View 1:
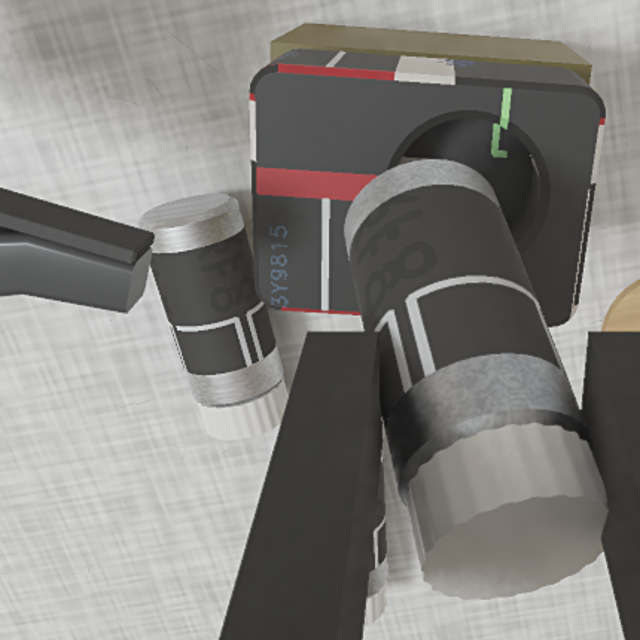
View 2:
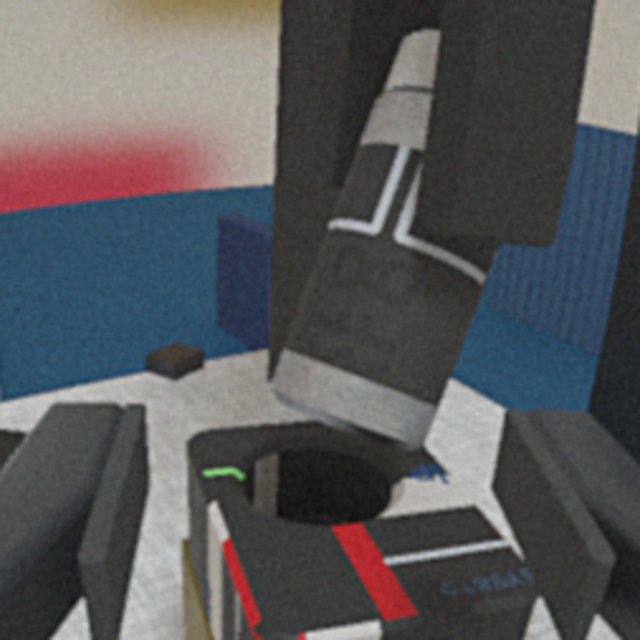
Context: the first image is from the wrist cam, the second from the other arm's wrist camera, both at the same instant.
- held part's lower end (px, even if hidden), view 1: (420, 218)
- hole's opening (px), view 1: (467, 195)
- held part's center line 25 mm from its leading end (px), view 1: (447, 307)
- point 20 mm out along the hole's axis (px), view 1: (469, 222)
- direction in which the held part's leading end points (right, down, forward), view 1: [-0.21, -0.75, 0.63]
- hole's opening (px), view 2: (318, 477)
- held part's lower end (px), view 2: (344, 424)
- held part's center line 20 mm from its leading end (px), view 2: (381, 324)
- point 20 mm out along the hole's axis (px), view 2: (324, 390)
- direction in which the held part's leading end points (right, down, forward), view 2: [-0.34, 0.92, 0.20]
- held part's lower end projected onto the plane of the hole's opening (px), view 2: (336, 501)
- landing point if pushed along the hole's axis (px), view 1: (422, 196)
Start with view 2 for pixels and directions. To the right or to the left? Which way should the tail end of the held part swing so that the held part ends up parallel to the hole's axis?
left
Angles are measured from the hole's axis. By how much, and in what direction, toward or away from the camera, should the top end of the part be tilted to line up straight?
22° toward the camera
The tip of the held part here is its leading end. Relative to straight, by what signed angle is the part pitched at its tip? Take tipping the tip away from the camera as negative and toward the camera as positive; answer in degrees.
+22°
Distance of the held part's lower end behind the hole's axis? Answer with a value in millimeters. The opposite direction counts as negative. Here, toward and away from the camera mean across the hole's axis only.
-8.7
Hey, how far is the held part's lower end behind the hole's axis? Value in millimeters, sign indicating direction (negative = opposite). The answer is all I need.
-8.7
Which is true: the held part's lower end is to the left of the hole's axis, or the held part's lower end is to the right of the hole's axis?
right
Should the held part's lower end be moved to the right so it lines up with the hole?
no
